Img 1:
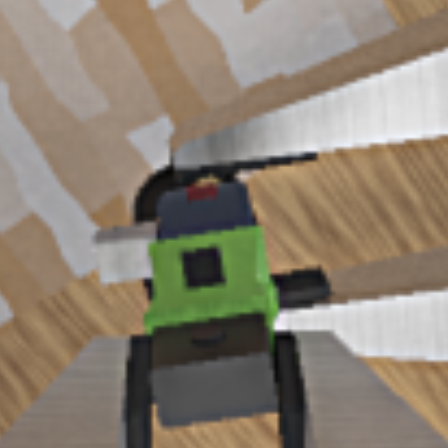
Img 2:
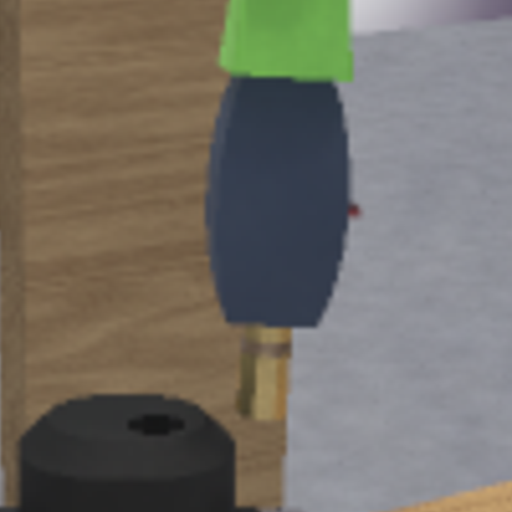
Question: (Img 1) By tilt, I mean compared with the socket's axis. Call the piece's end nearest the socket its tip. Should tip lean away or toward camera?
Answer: toward

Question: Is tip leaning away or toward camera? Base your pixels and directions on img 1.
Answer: away

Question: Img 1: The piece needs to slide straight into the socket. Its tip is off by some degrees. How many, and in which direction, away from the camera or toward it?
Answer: 4 degrees, away from the camera.

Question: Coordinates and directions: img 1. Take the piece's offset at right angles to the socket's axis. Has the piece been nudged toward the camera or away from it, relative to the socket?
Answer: Toward it

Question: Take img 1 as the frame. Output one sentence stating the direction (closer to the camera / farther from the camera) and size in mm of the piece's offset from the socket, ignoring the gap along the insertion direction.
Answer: The piece is 8.4 mm closer to the camera.

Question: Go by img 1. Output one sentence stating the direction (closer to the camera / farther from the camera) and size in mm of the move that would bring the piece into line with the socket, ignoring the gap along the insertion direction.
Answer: Move it 8.4 mm farther from the camera.

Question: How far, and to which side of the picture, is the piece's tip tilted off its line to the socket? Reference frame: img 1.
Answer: 5° to the right

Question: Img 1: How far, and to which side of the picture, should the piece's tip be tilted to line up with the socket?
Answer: 5° to the left

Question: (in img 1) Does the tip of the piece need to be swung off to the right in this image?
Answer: No.
